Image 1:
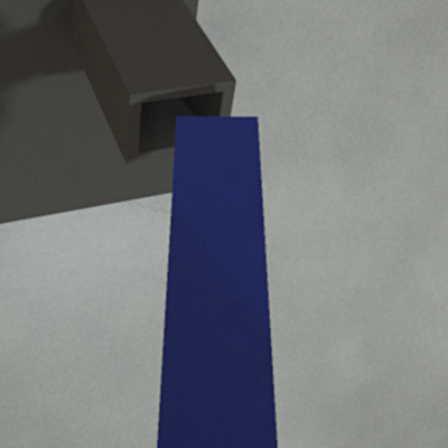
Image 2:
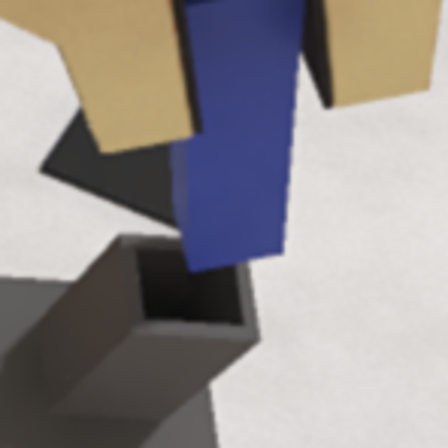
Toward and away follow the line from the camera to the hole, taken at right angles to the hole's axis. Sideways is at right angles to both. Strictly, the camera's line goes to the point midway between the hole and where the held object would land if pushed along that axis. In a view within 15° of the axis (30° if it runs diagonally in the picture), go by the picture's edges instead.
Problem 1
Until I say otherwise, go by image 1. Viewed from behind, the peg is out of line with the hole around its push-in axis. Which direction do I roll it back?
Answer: Clockwise
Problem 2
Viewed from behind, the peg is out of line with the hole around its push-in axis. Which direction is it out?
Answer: Counterclockwise
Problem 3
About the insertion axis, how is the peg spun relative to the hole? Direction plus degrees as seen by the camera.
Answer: CCW 7°
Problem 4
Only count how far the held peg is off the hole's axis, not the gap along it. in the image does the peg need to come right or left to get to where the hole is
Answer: left
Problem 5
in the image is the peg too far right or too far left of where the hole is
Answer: too far right
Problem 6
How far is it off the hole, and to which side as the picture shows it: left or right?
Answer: 3.2 mm to the right
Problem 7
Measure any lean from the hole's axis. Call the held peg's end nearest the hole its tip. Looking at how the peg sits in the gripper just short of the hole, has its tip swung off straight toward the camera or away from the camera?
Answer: Its tip has swung 9° away from the camera.
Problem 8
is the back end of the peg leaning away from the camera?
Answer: no
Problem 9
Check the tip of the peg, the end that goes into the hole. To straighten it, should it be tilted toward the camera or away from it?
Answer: Toward the camera
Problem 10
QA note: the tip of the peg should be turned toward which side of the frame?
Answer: Left
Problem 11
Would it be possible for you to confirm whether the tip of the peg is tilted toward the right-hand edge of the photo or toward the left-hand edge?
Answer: It is tilted toward the right-hand edge.
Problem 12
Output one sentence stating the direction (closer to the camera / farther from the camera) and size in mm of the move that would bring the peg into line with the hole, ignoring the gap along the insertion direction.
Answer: Move it 2.1 mm farther from the camera.
